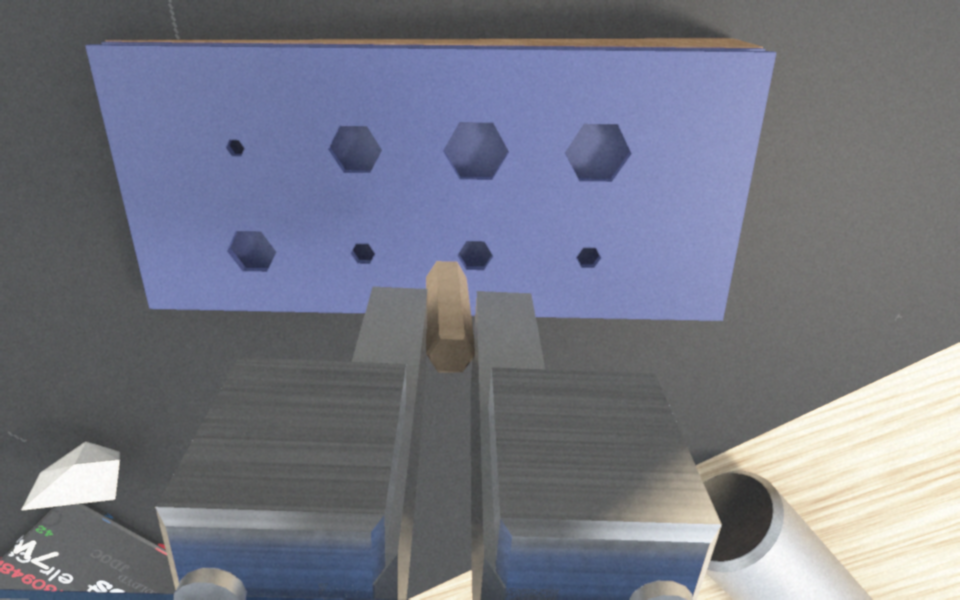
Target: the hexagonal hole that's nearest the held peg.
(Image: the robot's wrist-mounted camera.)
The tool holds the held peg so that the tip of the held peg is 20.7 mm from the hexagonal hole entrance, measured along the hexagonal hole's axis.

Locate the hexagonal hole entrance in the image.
[475, 255]
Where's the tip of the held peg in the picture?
[446, 276]
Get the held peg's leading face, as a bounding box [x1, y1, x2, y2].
[429, 262, 462, 290]
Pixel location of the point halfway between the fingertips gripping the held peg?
[450, 337]
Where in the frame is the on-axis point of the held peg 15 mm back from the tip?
[448, 314]
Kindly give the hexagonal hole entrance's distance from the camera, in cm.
14.3 cm
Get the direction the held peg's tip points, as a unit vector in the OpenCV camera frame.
[-0.07, -0.45, 0.89]
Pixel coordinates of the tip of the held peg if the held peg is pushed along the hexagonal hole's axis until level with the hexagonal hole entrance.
[453, 236]
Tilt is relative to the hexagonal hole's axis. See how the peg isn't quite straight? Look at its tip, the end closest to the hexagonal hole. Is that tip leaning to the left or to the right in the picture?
Left
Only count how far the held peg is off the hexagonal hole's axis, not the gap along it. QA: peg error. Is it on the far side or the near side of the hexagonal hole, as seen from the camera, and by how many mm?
Near side, 3.8 mm
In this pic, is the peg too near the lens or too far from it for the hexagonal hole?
Too near
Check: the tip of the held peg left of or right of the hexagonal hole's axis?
left
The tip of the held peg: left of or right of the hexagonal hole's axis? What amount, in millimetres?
5.3 mm left
